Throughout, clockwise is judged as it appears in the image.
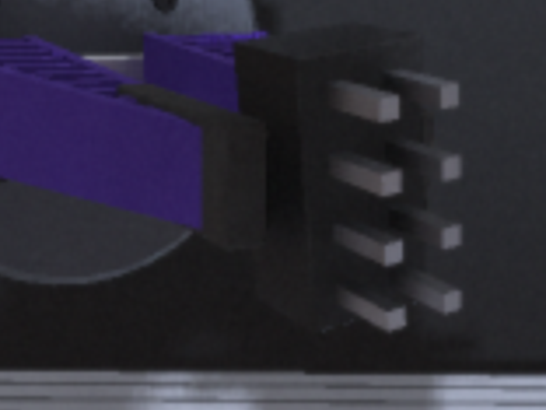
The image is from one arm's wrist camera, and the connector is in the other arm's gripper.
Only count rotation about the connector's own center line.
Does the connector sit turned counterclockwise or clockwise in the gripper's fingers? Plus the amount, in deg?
counterclockwise, 7.0 degrees
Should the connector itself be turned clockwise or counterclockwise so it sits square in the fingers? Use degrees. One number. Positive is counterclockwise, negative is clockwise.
-7.0
